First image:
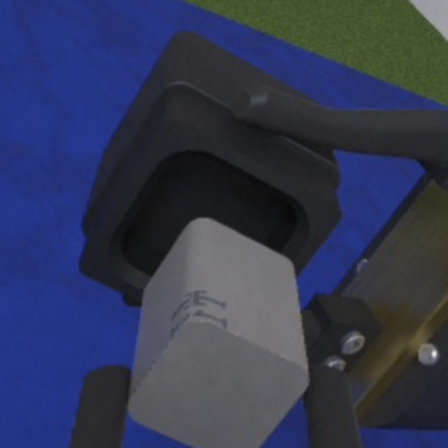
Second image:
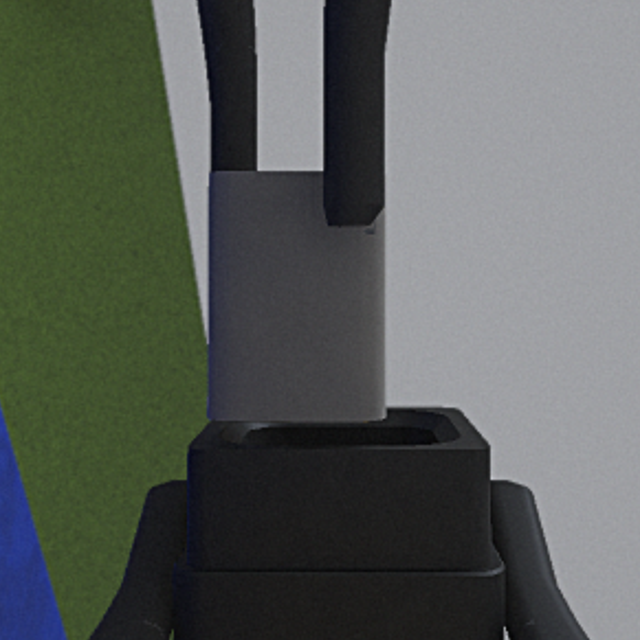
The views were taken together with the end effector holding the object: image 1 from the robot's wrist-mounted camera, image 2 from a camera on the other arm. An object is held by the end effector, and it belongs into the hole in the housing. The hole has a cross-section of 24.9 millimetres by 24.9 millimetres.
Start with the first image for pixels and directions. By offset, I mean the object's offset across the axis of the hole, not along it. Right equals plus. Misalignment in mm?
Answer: 1.8 mm
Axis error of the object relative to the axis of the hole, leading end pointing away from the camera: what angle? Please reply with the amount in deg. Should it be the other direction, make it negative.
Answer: 0
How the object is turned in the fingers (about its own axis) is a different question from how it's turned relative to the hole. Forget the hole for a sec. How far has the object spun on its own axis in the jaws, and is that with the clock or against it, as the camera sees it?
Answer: 30 degrees with the clock
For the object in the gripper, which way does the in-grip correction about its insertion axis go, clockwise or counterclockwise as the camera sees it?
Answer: counterclockwise
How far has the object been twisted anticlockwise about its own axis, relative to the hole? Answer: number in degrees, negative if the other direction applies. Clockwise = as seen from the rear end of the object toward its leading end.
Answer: 0
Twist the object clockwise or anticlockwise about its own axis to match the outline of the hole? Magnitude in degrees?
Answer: 0°
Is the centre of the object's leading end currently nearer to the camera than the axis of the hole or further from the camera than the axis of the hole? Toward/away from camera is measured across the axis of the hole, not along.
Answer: further
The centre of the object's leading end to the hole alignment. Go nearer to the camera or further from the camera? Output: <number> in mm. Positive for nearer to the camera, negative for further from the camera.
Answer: 6.7
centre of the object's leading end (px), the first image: (218, 283)
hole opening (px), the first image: (208, 240)
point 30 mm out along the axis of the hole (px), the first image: (204, 353)
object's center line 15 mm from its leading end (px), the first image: (218, 337)
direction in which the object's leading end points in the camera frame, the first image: [-0.02, -0.43, 0.90]
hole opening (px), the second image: (339, 425)
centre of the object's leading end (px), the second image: (299, 408)
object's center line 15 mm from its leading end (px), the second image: (299, 285)
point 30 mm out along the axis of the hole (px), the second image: (339, 189)
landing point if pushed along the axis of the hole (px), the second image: (299, 431)
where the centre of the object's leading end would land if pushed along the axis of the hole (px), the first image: (218, 274)
